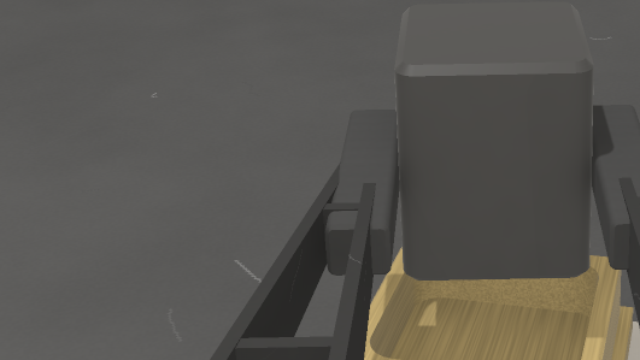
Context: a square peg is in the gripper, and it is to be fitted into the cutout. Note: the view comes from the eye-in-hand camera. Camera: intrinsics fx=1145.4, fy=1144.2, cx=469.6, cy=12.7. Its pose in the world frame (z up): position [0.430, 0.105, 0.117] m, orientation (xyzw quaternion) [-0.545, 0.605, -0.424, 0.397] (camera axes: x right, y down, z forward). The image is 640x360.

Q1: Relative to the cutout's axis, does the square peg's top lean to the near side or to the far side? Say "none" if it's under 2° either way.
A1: none
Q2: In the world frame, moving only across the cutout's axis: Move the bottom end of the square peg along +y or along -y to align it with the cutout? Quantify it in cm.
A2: +y, 0.2 cm
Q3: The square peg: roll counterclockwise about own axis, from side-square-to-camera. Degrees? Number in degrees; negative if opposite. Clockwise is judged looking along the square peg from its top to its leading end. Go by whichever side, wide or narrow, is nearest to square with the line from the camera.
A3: 1
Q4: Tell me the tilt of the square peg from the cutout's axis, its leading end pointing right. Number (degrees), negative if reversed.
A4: 0
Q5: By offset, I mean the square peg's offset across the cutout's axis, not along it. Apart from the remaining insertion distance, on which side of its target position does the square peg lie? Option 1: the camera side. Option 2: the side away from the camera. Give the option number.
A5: 2
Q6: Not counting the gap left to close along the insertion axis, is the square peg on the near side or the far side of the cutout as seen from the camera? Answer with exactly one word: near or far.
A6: far
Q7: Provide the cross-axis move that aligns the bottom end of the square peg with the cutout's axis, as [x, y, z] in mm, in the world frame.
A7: [-7.3, 1.7, 0.0]
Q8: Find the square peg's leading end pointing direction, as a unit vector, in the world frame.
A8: [0.01, 0.00, -1.00]
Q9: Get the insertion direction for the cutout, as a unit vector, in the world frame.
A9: [0.00, 0.00, -1.00]
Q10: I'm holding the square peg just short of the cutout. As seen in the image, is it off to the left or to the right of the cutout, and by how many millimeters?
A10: To the right, 1 mm
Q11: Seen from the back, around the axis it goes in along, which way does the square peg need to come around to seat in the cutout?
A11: Clockwise
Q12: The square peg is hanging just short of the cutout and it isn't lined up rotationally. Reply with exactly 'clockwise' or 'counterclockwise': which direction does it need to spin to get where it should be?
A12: clockwise
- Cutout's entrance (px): (489, 306)
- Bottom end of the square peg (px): (494, 234)
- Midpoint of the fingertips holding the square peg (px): (492, 128)
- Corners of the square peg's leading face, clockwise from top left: (417, 197), (567, 194), (582, 277), (411, 280)
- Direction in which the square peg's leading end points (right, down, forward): [0.02, 0.94, 0.34]
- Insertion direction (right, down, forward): [0.02, 0.95, 0.33]
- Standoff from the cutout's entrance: 0.8 cm
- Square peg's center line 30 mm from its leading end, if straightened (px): (492, 52)
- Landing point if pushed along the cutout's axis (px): (495, 279)
